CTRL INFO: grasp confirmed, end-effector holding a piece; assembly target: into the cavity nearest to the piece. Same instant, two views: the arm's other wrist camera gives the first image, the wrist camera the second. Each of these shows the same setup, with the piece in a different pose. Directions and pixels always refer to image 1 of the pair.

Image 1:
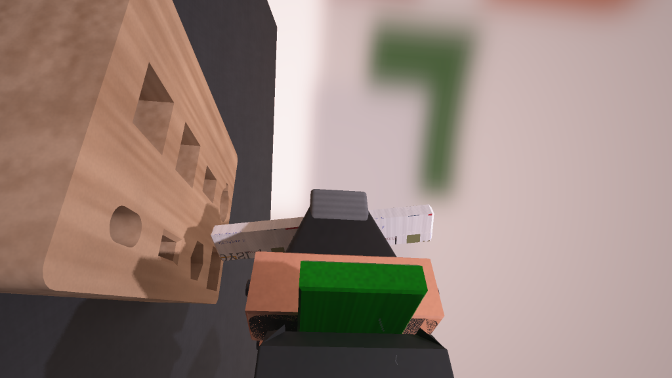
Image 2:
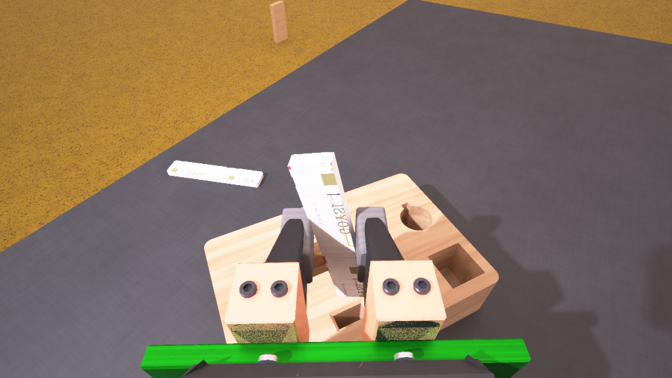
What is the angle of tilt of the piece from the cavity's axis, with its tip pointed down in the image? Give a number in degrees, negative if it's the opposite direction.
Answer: 8

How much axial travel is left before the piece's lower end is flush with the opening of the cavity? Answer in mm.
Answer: 15.6 mm

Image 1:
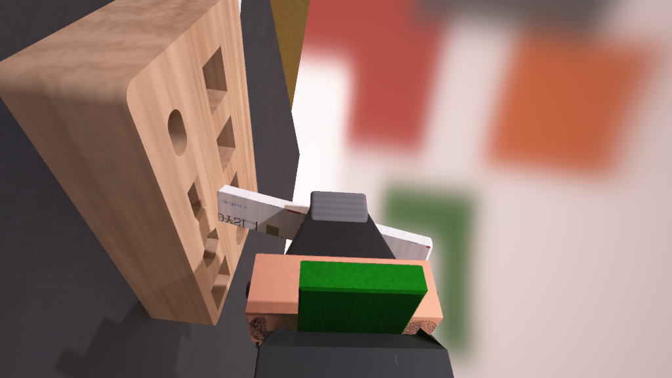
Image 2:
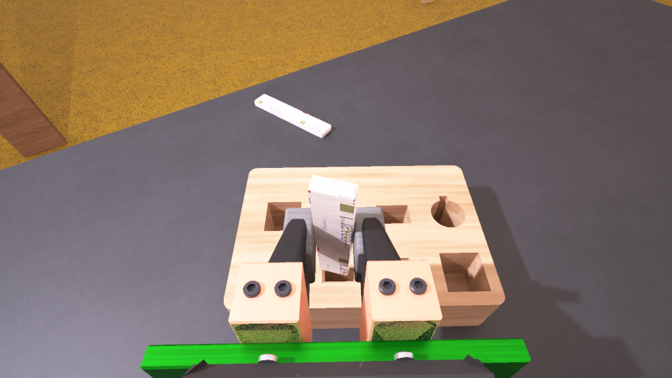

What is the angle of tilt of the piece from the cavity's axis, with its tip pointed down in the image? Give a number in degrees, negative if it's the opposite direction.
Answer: -7

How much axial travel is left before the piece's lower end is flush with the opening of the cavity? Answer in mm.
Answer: 10.1 mm
